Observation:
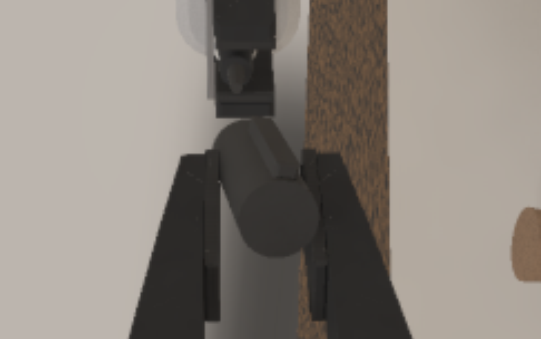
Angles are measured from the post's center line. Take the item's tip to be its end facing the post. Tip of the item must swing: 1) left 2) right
2
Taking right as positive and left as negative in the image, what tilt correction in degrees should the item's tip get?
8°
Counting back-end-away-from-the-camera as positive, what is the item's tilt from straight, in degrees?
-9 degrees
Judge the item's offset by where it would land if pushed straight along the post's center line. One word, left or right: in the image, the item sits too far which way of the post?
right
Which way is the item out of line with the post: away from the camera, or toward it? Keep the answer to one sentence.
It is out of line away from the camera.
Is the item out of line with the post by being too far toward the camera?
No
